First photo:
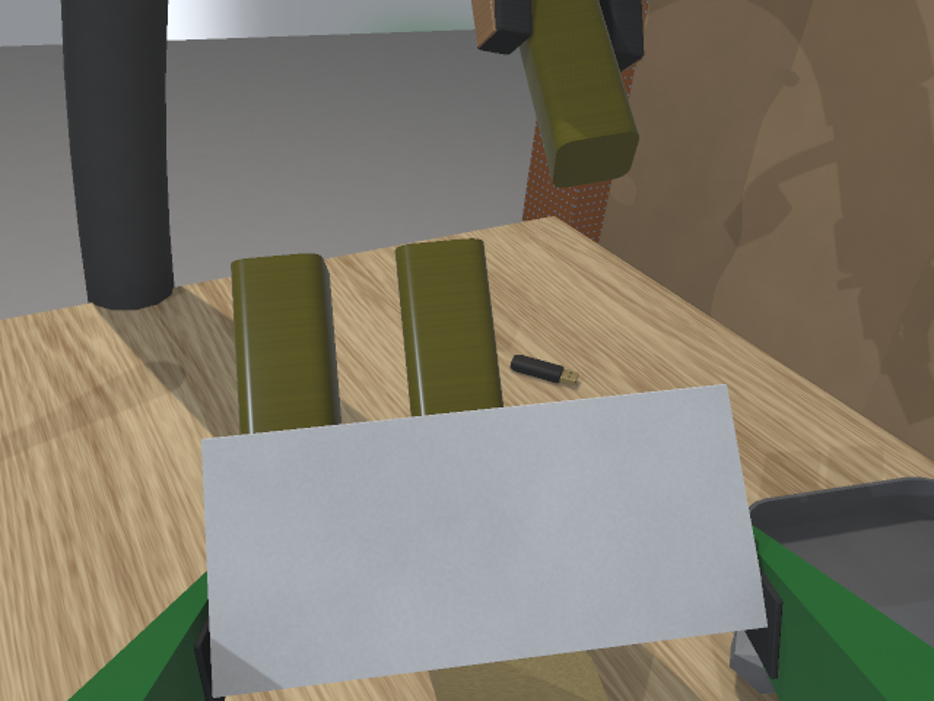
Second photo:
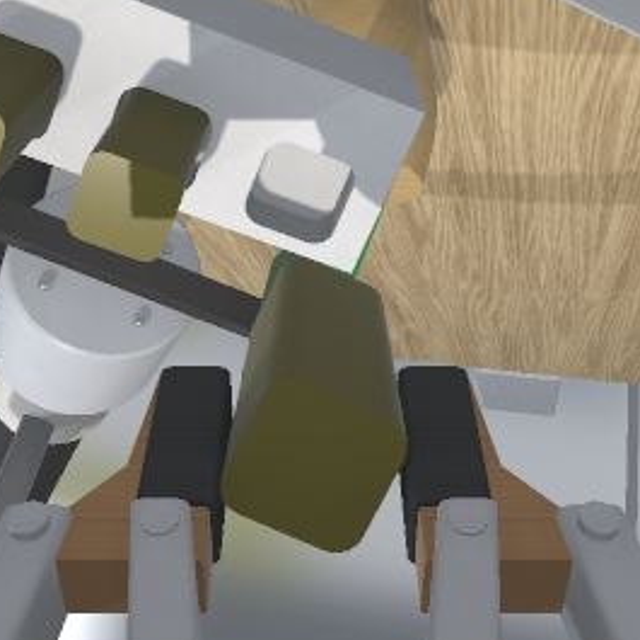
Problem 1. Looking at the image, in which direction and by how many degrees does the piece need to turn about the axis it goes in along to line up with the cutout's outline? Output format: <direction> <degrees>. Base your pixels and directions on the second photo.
counterclockwise 3
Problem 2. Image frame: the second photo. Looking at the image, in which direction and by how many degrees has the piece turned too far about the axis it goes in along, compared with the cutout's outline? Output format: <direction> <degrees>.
clockwise 3
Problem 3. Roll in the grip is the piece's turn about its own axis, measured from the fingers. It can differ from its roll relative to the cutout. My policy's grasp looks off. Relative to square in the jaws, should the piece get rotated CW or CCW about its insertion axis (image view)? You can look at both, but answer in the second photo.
CCW
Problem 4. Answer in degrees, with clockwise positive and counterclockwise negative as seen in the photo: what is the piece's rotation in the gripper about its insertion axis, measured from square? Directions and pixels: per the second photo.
+25°
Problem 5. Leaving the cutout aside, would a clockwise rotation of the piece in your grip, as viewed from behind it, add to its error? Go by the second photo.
Yes
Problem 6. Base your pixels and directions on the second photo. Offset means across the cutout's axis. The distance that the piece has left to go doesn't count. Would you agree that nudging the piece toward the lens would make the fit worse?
Yes
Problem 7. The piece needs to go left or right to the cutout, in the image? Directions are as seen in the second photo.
Left
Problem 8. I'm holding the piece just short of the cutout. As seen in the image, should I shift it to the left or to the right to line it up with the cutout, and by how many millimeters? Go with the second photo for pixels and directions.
To the left, 4.8 mm
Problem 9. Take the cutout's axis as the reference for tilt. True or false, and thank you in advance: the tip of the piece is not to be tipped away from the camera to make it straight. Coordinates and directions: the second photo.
True
